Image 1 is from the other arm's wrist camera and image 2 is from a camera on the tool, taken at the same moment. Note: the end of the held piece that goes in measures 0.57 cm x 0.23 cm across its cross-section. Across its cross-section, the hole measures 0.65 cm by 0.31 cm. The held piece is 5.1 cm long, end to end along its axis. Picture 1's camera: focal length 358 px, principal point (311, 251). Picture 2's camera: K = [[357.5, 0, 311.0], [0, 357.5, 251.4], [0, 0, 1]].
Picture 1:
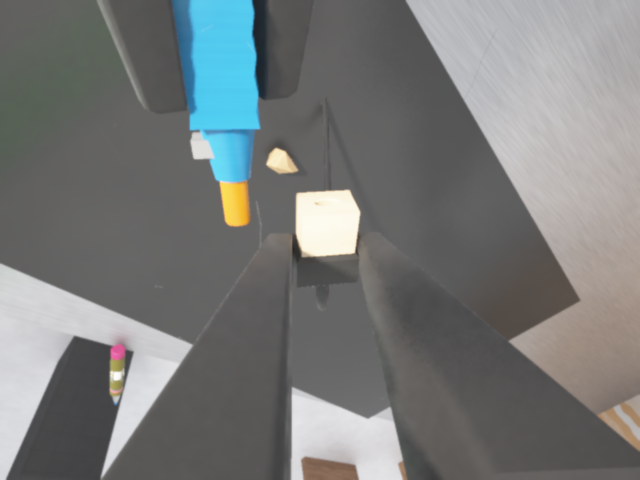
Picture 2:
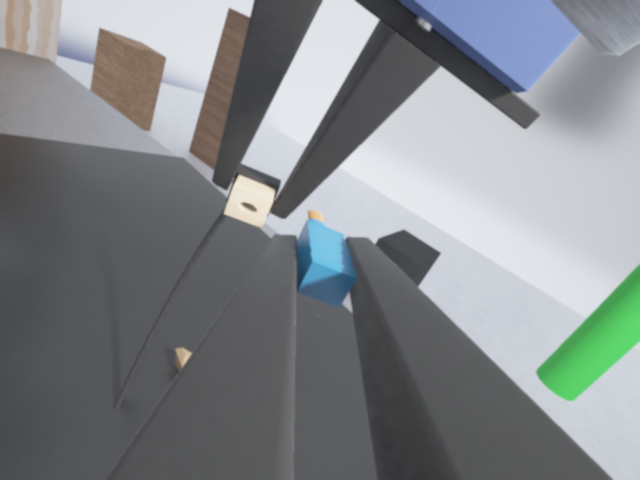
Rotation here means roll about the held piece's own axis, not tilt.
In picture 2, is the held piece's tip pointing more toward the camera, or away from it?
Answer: Away
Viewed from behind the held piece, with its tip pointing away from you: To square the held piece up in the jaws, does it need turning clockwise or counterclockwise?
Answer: Counterclockwise
